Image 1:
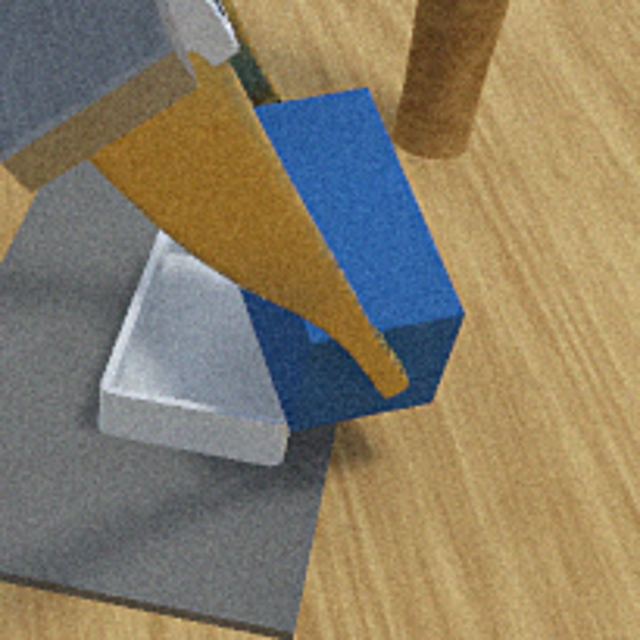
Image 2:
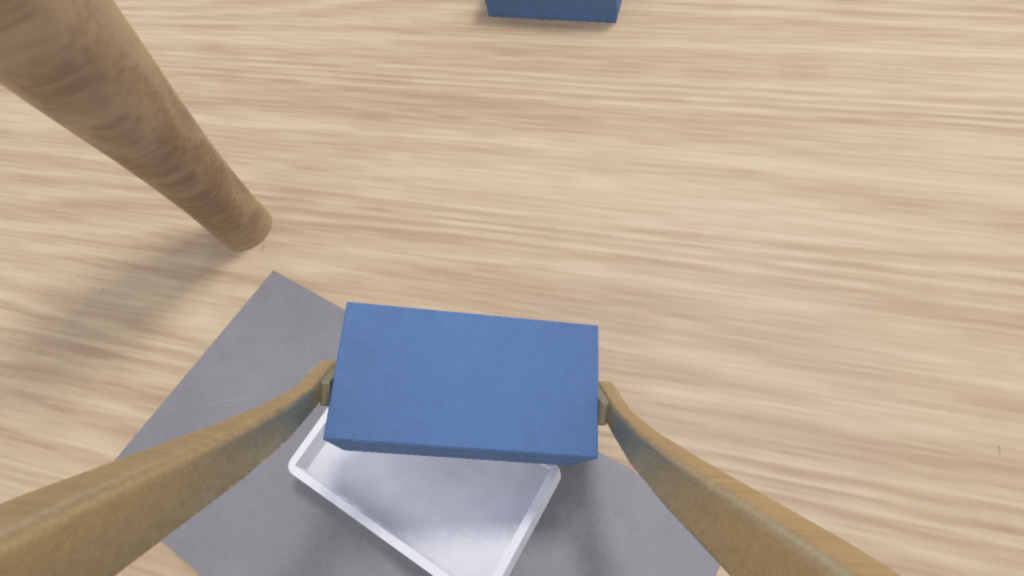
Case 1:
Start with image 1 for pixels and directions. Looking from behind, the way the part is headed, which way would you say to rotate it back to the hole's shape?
Clockwise.

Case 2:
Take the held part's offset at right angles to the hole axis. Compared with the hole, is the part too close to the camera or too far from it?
Too close

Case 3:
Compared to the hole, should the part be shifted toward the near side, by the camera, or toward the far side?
Toward the far side, 4.6 mm.

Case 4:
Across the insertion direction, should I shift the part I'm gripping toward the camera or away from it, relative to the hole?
I should shift it away from the camera.

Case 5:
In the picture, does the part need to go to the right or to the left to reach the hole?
It needs to go to the left.

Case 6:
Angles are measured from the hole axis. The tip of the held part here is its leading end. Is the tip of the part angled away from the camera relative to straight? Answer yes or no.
yes
